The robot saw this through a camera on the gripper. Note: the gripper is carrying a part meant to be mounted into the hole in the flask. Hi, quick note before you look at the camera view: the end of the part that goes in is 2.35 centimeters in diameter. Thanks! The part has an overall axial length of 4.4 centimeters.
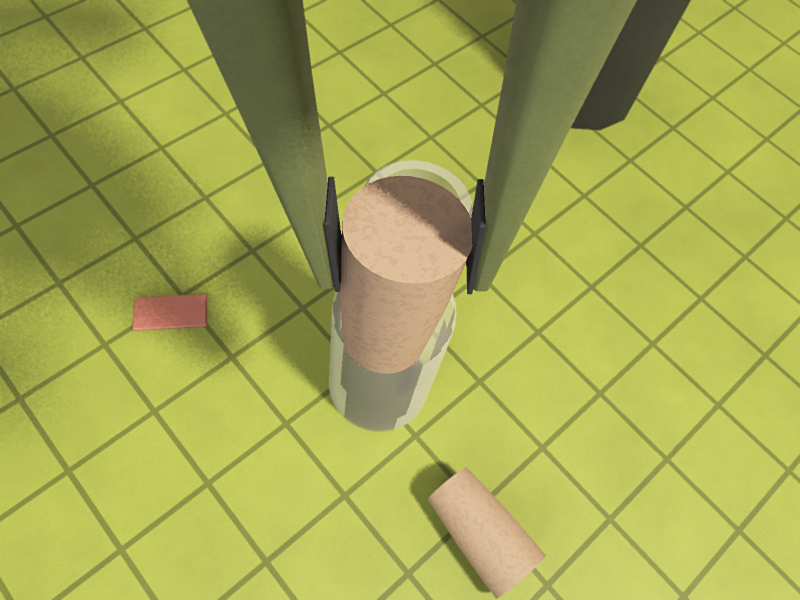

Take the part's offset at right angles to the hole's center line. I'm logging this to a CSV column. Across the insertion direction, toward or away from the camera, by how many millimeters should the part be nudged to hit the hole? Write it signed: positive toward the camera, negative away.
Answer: -41.5
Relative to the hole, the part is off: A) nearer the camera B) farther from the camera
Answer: A
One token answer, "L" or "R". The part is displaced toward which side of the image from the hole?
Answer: L
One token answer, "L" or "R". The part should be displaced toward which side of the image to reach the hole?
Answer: R
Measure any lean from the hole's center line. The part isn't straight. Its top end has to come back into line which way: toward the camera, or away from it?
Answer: toward
